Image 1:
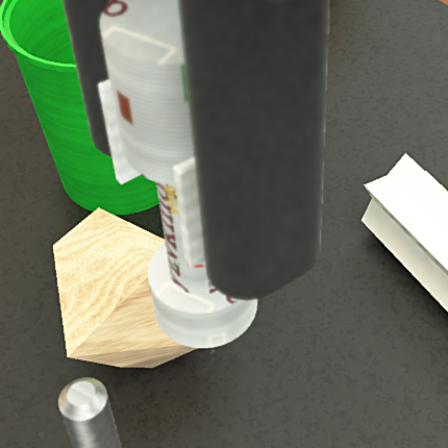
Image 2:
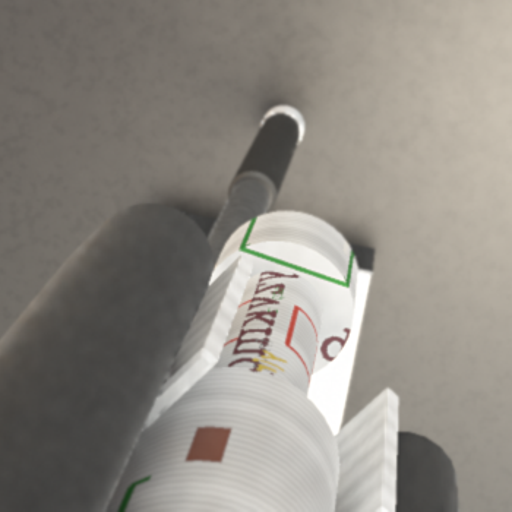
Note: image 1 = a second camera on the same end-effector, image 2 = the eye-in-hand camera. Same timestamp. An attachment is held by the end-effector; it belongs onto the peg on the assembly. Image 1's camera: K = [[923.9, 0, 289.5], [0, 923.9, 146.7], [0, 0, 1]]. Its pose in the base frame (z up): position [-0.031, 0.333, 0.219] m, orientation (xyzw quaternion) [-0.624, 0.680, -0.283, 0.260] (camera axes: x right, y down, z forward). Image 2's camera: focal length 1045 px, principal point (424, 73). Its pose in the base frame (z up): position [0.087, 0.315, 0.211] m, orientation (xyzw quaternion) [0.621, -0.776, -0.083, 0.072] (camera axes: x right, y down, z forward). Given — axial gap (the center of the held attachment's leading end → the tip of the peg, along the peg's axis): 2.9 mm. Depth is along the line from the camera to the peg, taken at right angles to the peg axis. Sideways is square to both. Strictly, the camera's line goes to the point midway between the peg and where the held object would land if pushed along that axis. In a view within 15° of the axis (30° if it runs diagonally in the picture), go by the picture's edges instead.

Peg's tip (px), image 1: (81, 393)
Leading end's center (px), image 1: (206, 305)
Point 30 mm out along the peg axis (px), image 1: (38, 252)
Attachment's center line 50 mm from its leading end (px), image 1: (175, 20)
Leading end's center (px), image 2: (288, 276)
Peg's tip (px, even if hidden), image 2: (162, 389)
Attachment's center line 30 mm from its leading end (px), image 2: (240, 439)
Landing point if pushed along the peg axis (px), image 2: (291, 265)
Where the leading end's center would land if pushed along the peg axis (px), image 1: (207, 316)

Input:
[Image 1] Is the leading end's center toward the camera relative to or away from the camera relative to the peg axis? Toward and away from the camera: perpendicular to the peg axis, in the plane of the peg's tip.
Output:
Away

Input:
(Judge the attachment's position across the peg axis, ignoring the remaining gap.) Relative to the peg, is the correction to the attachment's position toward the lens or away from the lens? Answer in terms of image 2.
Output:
Away from the lens

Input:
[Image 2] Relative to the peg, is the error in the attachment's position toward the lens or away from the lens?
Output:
Toward the lens
